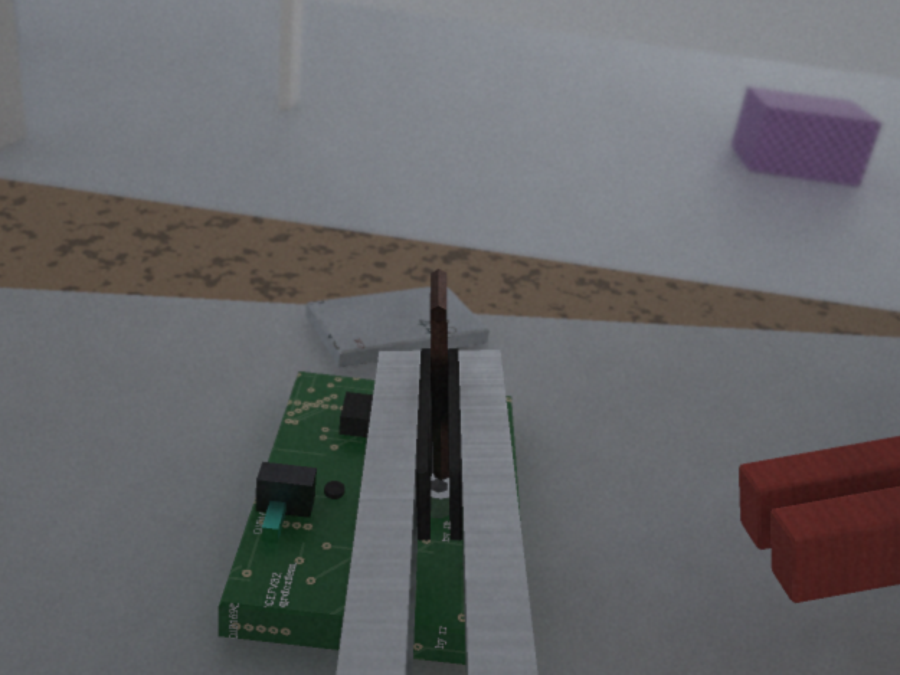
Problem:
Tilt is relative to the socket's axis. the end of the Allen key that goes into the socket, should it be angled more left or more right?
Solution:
left
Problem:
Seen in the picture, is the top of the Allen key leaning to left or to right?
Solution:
left
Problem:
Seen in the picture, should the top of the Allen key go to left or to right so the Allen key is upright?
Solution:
right
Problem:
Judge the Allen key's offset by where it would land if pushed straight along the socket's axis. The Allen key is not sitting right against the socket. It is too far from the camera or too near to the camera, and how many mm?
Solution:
Too near to the camera, by 6.0 mm.
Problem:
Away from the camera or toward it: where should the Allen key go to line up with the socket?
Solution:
Away from it
